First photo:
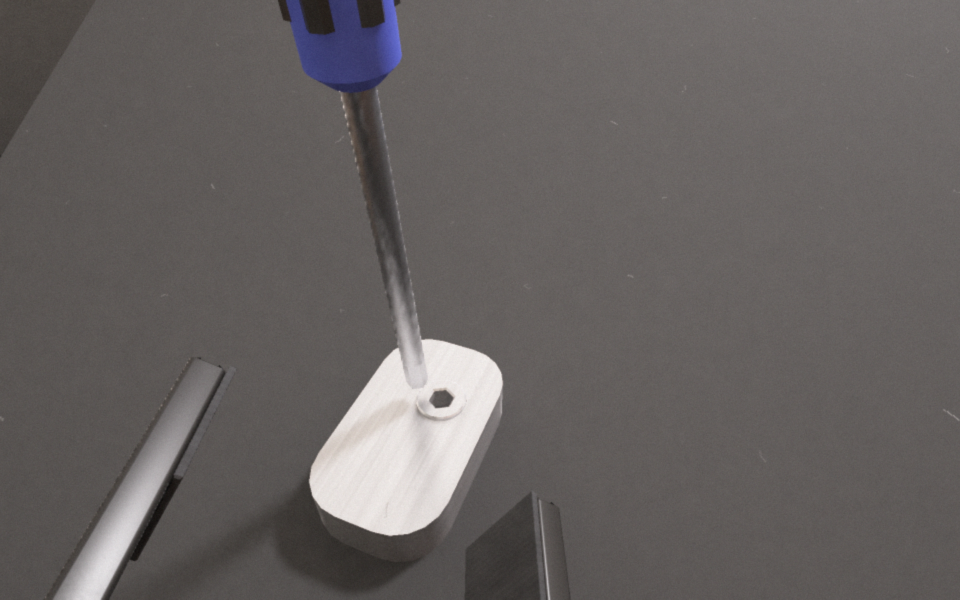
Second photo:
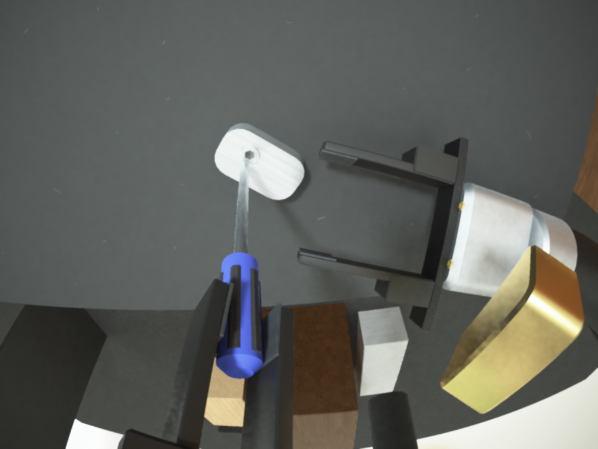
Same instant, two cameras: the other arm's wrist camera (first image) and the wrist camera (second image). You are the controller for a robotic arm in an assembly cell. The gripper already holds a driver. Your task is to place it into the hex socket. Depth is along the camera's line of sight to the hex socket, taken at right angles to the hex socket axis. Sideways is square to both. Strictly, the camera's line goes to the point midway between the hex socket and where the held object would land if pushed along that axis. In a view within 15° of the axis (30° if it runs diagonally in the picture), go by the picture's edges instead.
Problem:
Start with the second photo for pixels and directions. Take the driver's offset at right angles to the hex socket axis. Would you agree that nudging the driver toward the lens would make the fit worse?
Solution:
No
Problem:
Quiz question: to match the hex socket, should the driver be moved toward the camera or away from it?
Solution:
Toward it
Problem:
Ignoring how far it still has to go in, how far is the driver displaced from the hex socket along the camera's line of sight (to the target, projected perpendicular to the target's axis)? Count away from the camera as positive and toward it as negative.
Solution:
+6 mm
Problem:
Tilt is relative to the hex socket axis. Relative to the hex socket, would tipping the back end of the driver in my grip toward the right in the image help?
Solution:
No
